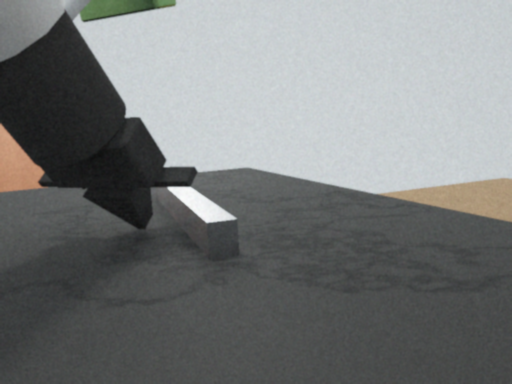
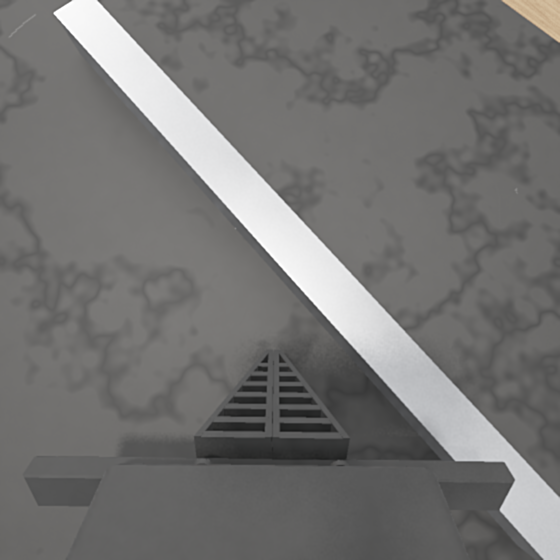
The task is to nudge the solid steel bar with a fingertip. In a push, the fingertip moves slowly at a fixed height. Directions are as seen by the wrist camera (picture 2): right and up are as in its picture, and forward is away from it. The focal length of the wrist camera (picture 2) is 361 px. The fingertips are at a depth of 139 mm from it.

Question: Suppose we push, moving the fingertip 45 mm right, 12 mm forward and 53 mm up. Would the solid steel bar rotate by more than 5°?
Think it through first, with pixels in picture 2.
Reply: The push goes from [273, 364] to [381, 229].
In picture 2, it goes mostly up.
The center of mass is at [286, 247].
The push's line passes right of the center of mass.
Pushing up, right of the center of mass, turns it counterclockwise.
Answer: Yes.

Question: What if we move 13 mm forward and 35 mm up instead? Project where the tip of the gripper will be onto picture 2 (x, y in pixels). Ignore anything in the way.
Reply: [274, 274]

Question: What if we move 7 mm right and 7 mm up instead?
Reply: [291, 346]
